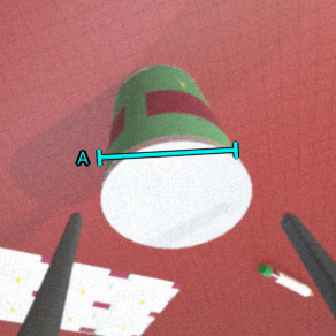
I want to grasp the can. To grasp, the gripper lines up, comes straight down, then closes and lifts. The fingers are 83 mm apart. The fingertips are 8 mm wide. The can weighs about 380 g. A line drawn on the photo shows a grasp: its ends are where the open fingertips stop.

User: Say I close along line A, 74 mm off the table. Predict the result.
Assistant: It's held firmly, and lifts cleanly.
